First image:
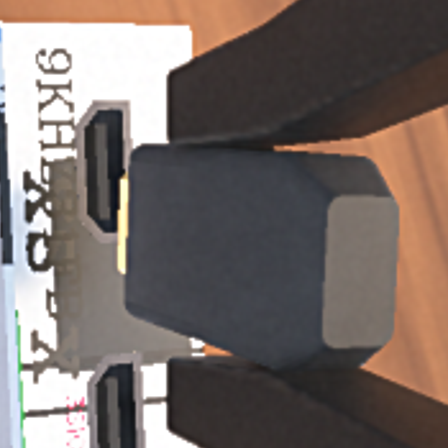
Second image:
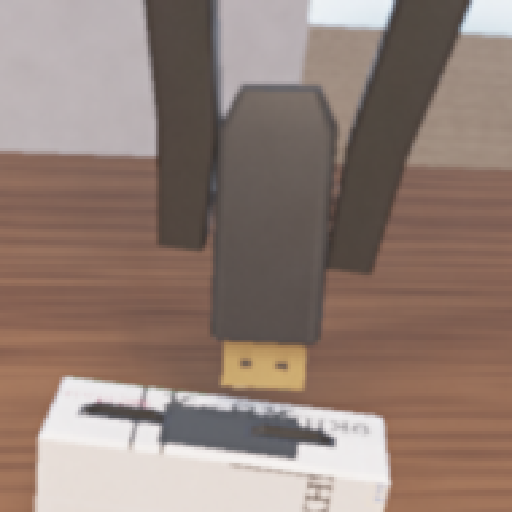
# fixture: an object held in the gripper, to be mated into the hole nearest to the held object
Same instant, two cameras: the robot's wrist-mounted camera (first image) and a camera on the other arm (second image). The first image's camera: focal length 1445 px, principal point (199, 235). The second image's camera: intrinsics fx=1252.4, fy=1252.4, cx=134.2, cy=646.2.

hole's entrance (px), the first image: (105, 171)
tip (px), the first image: (137, 223)
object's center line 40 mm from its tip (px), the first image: (311, 261)
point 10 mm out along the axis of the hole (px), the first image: (140, 167)
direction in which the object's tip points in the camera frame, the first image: [-0.42, -0.09, 0.90]
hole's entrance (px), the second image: (290, 434)
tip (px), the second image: (263, 383)
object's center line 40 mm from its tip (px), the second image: (277, 144)
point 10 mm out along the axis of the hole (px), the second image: (299, 382)
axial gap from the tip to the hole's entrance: 8.9 mm
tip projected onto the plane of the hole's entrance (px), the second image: (256, 429)
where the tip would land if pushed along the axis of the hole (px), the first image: (105, 223)

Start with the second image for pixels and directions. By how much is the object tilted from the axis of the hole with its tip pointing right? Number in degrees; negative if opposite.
5

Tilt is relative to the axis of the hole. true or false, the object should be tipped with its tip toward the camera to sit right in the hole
false

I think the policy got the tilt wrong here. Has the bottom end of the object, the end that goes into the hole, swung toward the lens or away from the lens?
toward
